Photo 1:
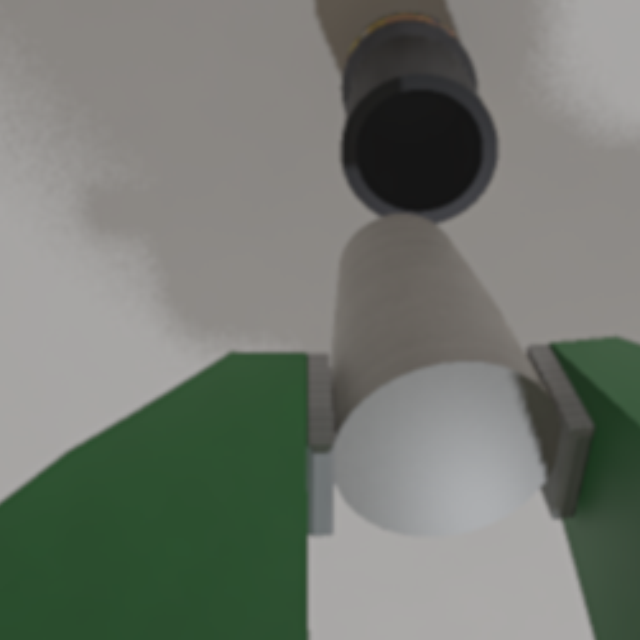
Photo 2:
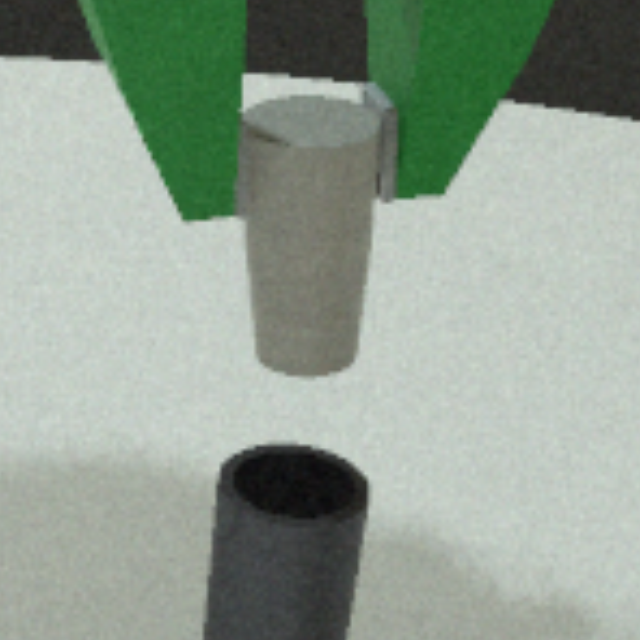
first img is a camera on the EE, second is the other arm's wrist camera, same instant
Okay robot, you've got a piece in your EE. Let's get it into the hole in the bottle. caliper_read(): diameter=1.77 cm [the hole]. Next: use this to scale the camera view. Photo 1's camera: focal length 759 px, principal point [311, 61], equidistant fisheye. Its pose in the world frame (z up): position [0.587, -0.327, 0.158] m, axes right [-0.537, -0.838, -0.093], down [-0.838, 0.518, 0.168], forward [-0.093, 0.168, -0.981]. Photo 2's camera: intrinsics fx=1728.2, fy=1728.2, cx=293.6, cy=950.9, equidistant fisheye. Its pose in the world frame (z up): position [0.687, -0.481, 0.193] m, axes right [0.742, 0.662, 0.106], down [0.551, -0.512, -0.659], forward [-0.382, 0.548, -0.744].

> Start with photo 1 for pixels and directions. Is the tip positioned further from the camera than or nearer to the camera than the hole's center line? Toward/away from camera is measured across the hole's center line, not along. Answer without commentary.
Further
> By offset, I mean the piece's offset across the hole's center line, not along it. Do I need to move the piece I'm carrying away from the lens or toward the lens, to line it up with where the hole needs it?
I need to move it toward the lens.
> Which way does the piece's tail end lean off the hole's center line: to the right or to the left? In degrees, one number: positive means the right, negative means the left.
5.8
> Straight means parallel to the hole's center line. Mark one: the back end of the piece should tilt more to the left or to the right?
left
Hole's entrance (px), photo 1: [419, 152]
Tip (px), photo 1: [398, 269]
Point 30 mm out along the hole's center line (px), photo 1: [433, 237]
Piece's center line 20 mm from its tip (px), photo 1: [421, 355]
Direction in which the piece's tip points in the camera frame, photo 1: [-0.01, -0.16, 0.99]
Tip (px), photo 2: [306, 351]
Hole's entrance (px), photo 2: [294, 483]
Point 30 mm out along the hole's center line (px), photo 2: [318, 298]
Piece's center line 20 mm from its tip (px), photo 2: [308, 227]
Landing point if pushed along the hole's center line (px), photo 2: [294, 445]
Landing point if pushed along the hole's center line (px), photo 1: [396, 221]
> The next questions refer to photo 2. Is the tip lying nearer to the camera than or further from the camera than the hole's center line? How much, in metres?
0.0106 m further
